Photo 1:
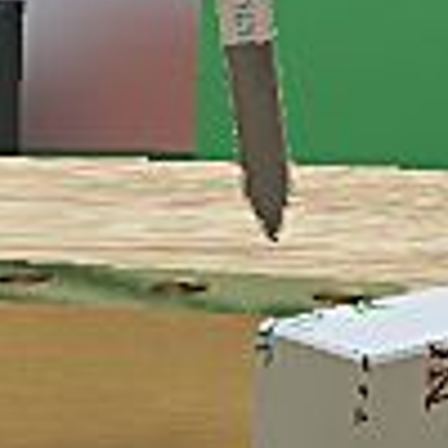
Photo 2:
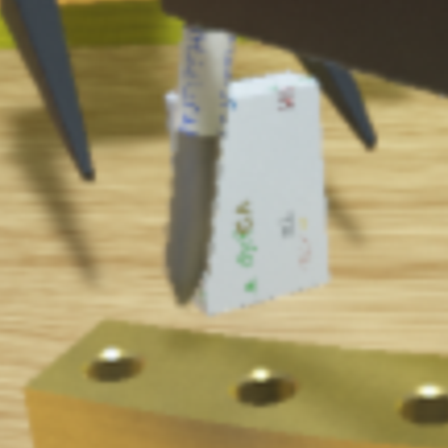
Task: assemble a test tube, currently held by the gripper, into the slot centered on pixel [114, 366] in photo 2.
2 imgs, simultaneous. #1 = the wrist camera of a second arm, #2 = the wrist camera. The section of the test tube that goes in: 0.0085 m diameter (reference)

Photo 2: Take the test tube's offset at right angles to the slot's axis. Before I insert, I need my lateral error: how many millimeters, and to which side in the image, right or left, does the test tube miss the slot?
12.9 mm, right
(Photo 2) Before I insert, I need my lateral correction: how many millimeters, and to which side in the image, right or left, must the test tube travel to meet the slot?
12.9 mm, left
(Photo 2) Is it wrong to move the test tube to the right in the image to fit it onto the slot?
Yes
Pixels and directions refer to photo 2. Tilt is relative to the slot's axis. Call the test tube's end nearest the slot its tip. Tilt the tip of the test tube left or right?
Right
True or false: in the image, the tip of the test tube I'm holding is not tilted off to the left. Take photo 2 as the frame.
False
